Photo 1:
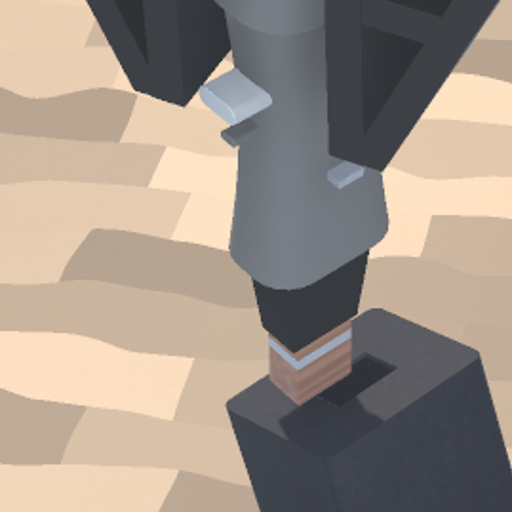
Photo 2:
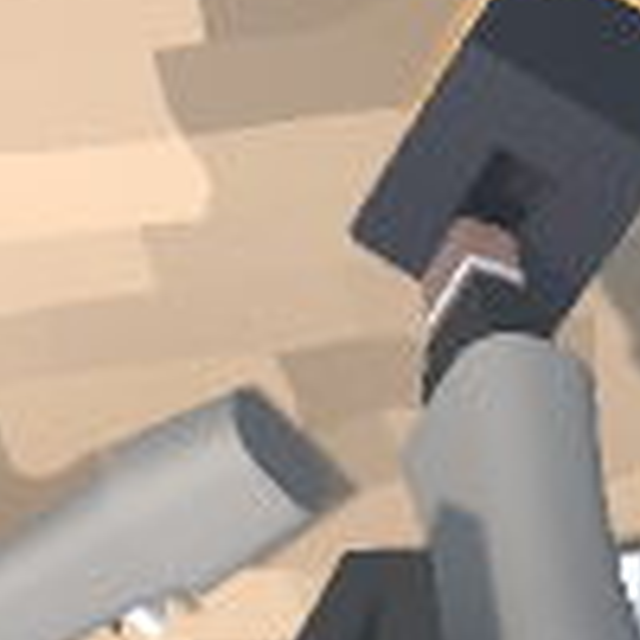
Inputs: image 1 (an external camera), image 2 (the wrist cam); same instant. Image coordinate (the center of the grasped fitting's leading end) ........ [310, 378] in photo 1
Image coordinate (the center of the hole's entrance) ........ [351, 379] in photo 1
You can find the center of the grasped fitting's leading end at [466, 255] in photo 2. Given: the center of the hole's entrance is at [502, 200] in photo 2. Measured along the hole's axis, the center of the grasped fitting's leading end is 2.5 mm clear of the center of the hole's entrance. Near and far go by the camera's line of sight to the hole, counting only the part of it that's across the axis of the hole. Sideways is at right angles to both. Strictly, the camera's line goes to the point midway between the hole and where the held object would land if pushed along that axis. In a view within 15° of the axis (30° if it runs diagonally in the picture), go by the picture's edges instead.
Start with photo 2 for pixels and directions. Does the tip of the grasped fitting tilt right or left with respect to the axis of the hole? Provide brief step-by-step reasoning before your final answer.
Tip at [466, 255]
30 mm back along its center line: [520, 549]
If it were straight, that would be at [347, 479]
The difference has a component of 186.4 px right
At about 17.1 px/mm, that's 186.4 / 17.1 = 10.9 mm
Its back end leans asin(10.9 / 30) = 21° that way, so its tip points left
Answer: Left
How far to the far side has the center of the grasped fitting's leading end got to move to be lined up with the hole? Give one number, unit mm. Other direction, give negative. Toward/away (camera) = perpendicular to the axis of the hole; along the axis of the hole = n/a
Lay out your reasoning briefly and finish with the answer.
Photo 2: tip at [466, 255], hole at [502, 200]
Photo 1: tip at [310, 378], hole at [351, 379]
Let g be the gap along the axis, d the offset away from photo 2's camera, and s the offset to the right in photo 2
s ≈ -0.5 mm
In photo 2 it looks 4.7 mm out along the axis: 0.48 g + 0.88 d = 4.7
In photo 1 it looks 1.2 mm out along the axis: 0.86 g - 0.29 d - 0.43 s = 1.2
Solving: g = 2.5 mm, d = 4.0 mm
Answer: -4.0
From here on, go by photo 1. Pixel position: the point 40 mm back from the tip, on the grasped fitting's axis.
[307, 44]
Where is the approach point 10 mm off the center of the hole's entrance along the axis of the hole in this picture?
[324, 288]
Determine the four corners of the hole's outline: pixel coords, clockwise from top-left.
[309, 390], [364, 354], [394, 368], [338, 405]
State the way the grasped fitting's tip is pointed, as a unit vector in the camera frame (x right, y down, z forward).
[-0.03, 0.77, 0.64]
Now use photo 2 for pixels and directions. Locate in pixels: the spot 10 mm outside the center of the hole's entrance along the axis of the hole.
[470, 263]
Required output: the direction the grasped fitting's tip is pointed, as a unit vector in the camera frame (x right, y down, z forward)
[0.00, -0.53, 0.85]
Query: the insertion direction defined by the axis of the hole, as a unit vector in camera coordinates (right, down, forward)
[0.34, -0.39, 0.85]
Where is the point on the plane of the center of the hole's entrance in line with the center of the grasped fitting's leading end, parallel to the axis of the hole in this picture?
[474, 239]
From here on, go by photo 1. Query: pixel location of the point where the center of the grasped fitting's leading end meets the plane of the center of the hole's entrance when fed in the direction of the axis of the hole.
[317, 400]
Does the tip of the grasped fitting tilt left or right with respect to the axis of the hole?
Left
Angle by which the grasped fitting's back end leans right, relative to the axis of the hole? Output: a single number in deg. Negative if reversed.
12
